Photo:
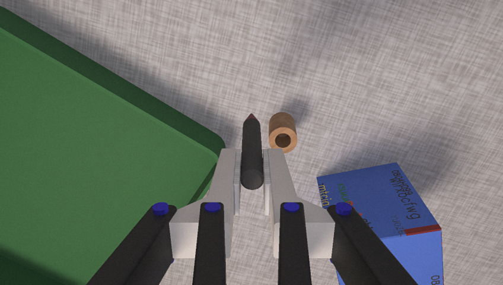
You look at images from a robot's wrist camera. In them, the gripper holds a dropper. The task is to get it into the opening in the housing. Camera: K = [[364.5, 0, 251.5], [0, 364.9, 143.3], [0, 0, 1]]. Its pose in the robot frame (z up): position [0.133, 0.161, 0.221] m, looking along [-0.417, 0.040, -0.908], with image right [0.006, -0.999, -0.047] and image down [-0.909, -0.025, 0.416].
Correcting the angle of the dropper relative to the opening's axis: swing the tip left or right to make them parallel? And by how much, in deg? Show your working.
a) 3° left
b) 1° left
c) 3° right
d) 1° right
Tip at (251, 114)
50 mm back along its center line: (251, 155)
If it were straight, that would be at (245, 155)
The difference has a component of 6.1 px right
At about 2.35 px/mm, that's 6.1 / 2.35 = 2.6 mm
Its back end leans asin(2.6 / 50) = 3° that way, so its tip points left
=> c
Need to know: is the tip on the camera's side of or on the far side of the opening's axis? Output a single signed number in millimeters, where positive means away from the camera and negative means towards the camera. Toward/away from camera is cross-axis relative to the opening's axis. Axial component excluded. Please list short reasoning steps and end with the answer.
Tip at (251, 114), opening at (283, 140)
Gap along the axis ≈ 6.6 mm
Pushed straight in, it lands at (252, 110)
Its miss has a component of 29.1 px towards the camera
Scale that way ≈ 1.62 px/mm
Offset = 29.1 / 1.62 = 18.0 mm
=> -18.0
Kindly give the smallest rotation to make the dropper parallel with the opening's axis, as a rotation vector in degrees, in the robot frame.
[-3, 0, 0]
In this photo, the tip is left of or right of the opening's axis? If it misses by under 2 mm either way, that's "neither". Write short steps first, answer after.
Tip at (251, 114), opening at (283, 140)
Gap along the axis ≈ 6.6 mm
Pushed straight in, it lands at (252, 110)
Its miss has a component of 31.6 px left
Scale that way ≈ 1.74 px/mm
Offset = 31.6 / 1.74 = 18.2 mm
=> left
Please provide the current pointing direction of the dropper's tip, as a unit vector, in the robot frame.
[0.00, 0.05, -1.00]
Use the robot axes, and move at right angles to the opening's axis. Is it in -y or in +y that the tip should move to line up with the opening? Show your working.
Move right ≈ 18.1 mm, along [0.00, -1.00, 0.00]
Move away from the camera ≈ 18.0 mm, along [-1.00, 0.00, 0.00]
y: 18.1 × -1.0 + 18.0 × 0.0 = -18.1 mm
=> -y
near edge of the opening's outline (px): (283, 133)
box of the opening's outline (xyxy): [275, 133, 291, 147]
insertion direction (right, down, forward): [0.05, -0.42, 0.91]
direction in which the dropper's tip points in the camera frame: [-0.01, -0.42, 0.91]
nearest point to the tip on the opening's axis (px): (283, 145)
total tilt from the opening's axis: 3°
